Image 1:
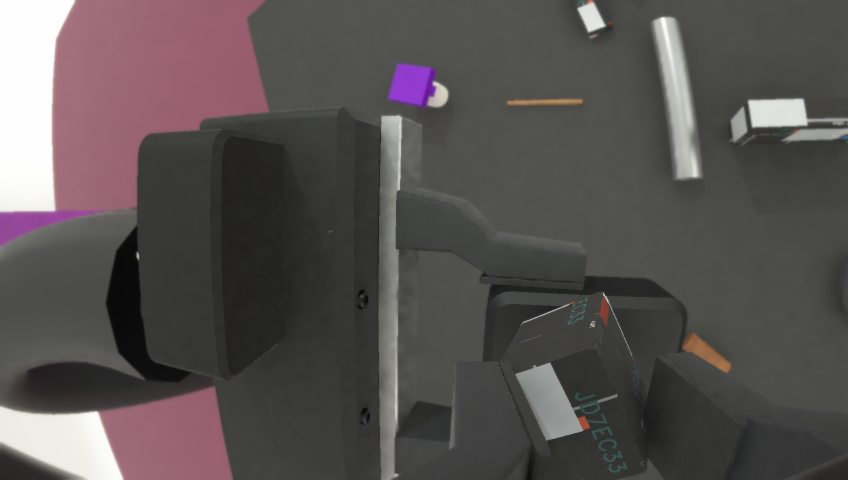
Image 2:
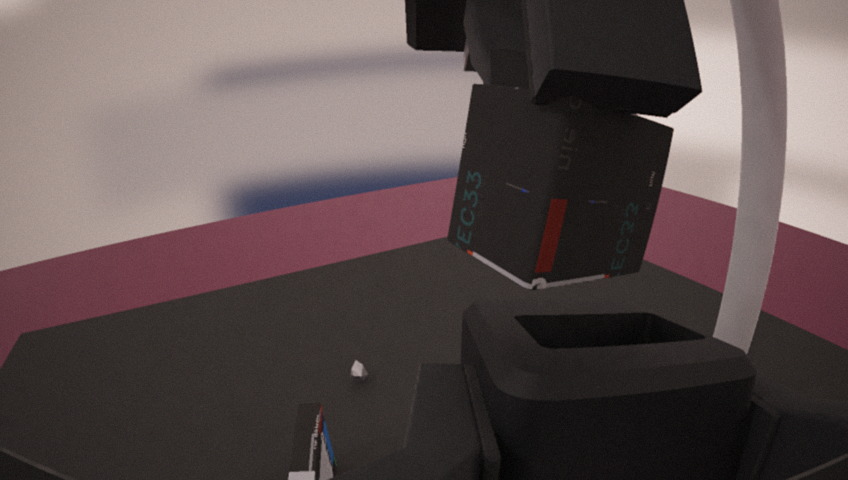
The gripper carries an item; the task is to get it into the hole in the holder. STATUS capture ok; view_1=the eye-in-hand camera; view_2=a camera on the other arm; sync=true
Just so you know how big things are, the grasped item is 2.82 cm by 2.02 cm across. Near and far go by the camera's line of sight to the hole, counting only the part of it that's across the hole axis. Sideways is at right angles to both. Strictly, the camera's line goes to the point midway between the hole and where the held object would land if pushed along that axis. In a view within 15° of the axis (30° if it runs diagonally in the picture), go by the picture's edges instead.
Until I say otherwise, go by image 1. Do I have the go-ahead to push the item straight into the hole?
No. Tilt the item's tail end 16 deg right, pivoting on its leading end. Roll it 31 deg clockwise, as seen from its tail end. Shift the item 4.7 mm left and 10.8 mm farther from the camera. Then guide it straight in.
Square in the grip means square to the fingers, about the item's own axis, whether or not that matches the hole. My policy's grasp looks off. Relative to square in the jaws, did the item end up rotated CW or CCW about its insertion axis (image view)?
CCW
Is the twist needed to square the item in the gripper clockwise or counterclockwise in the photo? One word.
clockwise
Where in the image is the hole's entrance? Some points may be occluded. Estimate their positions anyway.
[572, 384]
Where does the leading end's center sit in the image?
[586, 361]
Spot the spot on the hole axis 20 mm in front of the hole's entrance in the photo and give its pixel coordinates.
[584, 425]
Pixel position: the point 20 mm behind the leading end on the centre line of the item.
[574, 414]
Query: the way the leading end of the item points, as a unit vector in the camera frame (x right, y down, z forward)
[0.42, -0.23, 0.88]
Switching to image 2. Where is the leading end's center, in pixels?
[548, 256]
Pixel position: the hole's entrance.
[607, 327]
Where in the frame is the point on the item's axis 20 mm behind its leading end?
[574, 135]
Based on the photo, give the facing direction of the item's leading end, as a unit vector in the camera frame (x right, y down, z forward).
[-0.15, 0.95, 0.29]
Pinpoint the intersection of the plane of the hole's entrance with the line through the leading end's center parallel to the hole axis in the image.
[543, 329]
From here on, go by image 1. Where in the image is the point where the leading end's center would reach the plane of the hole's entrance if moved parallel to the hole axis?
[577, 341]
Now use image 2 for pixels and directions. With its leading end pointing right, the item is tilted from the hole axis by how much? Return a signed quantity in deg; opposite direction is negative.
-12
